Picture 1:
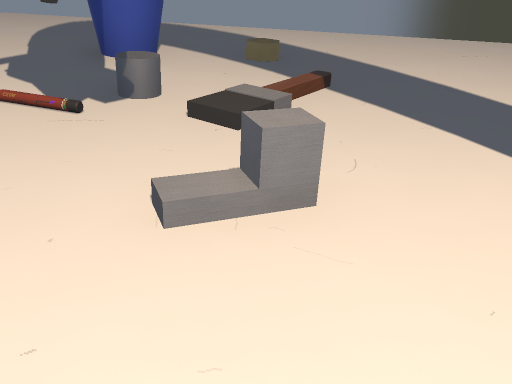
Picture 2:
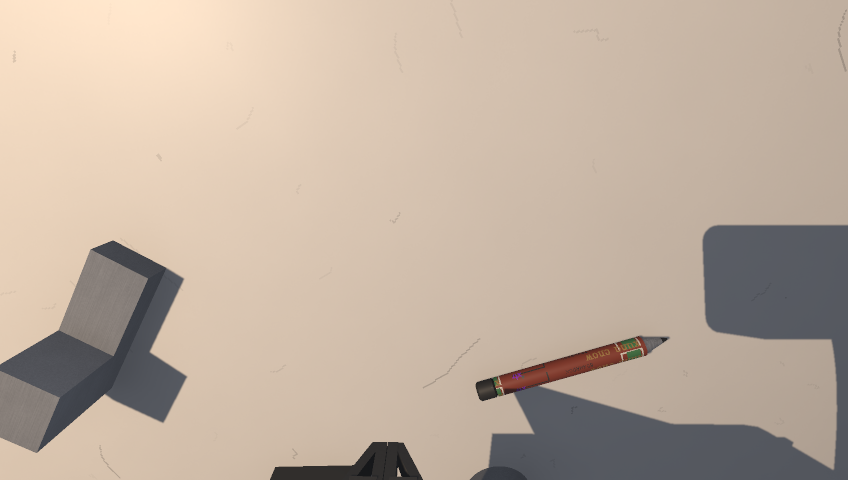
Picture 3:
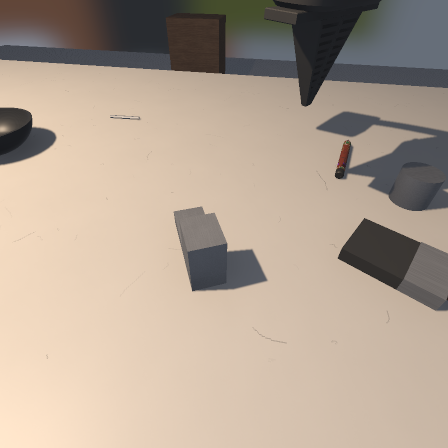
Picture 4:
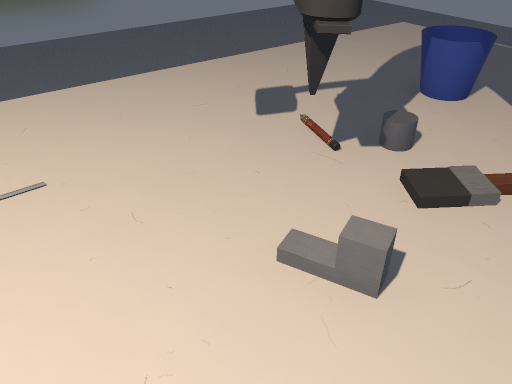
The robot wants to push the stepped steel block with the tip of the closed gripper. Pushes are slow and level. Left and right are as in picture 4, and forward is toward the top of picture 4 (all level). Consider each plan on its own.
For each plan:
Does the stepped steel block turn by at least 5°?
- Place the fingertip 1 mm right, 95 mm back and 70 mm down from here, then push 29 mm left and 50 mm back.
Yes
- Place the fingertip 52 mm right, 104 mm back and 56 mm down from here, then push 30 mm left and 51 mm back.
Yes
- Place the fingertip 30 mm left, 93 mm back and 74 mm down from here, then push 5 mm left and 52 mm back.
Yes
